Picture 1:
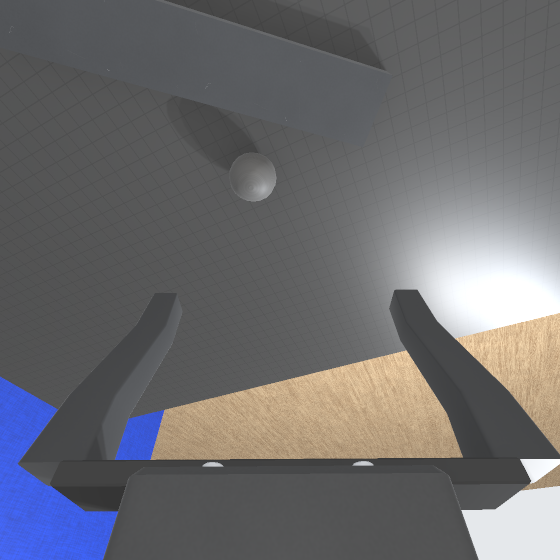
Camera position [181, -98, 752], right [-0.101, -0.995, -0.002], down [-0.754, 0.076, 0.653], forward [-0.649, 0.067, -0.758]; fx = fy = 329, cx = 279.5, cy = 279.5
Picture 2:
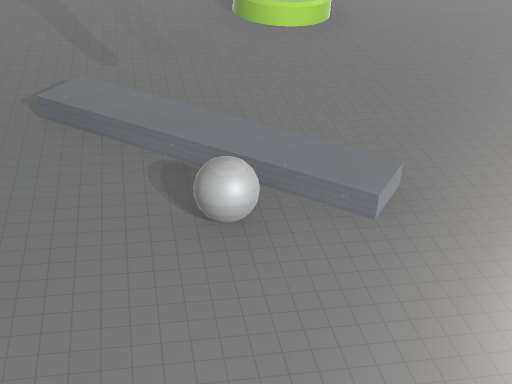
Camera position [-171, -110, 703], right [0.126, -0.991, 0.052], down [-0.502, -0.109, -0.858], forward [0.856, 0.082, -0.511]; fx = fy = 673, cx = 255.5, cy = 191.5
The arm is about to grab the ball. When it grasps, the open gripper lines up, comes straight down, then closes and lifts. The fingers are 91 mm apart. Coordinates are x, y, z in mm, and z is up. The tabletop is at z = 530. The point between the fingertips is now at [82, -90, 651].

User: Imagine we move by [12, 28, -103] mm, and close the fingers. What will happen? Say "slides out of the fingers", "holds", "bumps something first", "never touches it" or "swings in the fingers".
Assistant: holds

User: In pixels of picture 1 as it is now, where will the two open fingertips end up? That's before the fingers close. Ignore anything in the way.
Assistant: [169, 180] and [309, 178]
